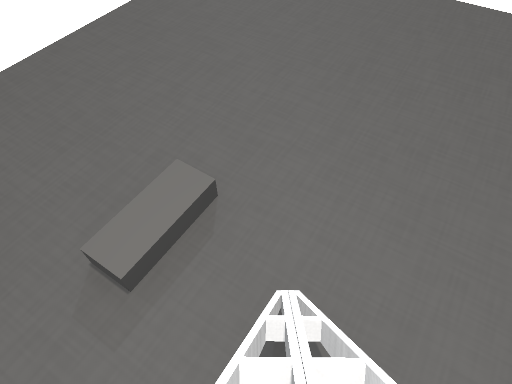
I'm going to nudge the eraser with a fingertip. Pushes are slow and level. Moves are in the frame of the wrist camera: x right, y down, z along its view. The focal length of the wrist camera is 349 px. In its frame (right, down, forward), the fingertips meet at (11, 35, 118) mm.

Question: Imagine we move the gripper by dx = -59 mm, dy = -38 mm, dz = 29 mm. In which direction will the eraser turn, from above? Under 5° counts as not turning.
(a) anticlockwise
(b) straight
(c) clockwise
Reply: a
